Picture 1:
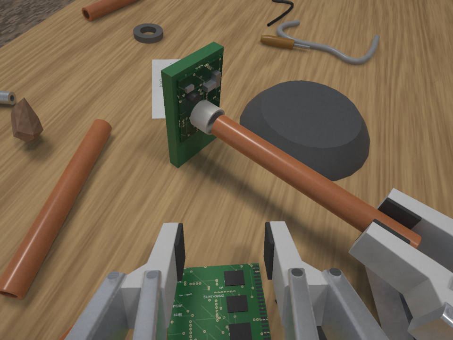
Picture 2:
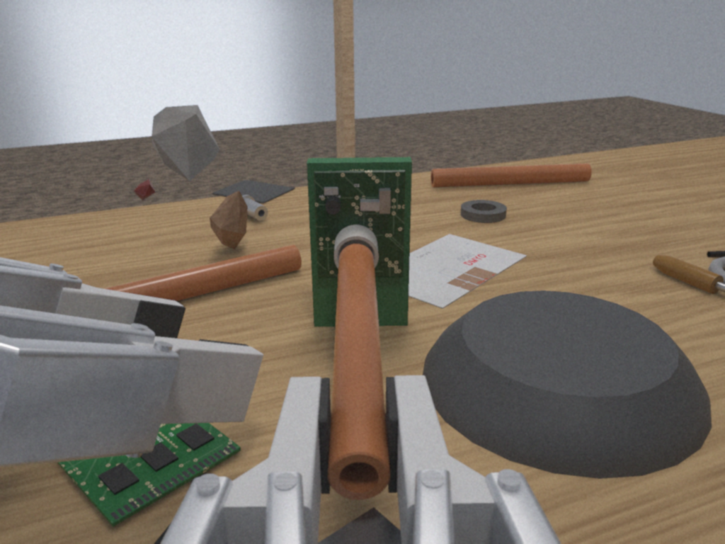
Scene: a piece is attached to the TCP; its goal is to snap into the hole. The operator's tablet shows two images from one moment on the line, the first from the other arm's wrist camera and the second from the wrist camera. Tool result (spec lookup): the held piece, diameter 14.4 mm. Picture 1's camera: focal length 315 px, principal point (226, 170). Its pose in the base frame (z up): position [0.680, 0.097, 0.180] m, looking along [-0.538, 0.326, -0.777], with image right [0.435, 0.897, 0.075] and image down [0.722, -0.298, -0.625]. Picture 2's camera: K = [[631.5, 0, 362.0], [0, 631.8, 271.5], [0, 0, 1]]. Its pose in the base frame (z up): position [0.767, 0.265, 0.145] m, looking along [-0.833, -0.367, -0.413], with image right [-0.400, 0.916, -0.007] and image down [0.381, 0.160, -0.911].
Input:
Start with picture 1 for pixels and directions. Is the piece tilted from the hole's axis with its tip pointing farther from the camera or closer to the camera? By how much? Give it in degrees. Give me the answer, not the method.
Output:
0°
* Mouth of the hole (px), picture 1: (215, 122)
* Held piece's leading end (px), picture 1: (218, 124)
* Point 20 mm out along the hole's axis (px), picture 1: (239, 137)
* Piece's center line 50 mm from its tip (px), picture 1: (284, 166)
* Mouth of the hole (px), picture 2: (356, 256)
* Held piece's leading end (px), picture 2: (356, 260)
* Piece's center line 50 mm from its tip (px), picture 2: (357, 318)
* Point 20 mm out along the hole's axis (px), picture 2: (356, 277)
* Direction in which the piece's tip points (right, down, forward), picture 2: [-0.01, -0.41, 0.91]
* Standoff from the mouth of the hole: 3 mm
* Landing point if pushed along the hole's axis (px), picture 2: (356, 257)
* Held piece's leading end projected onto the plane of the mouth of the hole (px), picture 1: (215, 122)
